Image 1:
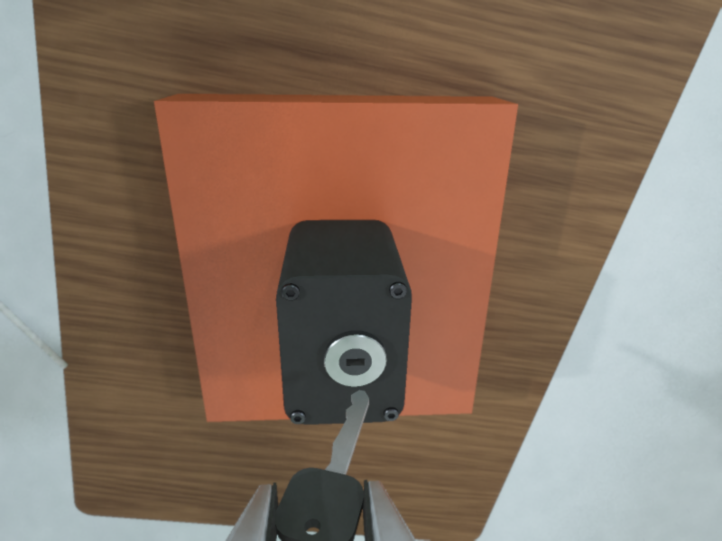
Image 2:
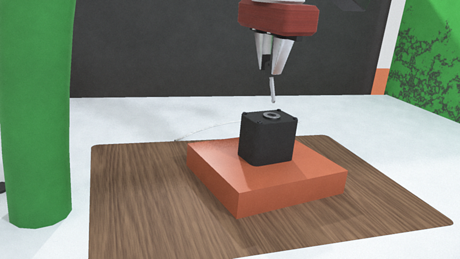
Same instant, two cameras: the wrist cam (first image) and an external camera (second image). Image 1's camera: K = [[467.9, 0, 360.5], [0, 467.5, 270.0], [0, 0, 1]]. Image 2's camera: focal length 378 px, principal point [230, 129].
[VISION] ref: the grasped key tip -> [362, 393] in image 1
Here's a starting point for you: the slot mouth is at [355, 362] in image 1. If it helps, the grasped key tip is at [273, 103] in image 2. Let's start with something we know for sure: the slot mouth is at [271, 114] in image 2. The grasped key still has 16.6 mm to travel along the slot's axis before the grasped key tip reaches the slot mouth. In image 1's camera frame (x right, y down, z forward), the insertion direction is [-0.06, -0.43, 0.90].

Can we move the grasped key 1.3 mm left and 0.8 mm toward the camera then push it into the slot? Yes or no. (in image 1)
No. Tilt the grasped key's tail end 18° right, pivoting on its tip. Then make that move, and slide it straight in.

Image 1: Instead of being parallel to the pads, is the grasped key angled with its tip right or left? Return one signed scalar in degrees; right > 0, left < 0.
18

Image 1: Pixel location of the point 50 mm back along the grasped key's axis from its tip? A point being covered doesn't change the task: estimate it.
[312, 530]

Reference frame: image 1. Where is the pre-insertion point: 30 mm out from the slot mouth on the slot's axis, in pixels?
[360, 420]

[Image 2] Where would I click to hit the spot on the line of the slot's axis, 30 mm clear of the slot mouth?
[274, 92]

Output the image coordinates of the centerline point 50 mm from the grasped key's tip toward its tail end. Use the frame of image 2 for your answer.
[269, 64]

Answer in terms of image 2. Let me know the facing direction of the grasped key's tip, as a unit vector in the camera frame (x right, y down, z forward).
[0.10, 0.99, 0.11]

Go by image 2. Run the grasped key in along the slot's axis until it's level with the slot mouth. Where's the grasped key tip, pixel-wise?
[271, 115]

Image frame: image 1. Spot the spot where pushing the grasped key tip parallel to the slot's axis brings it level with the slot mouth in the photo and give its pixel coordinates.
[359, 363]
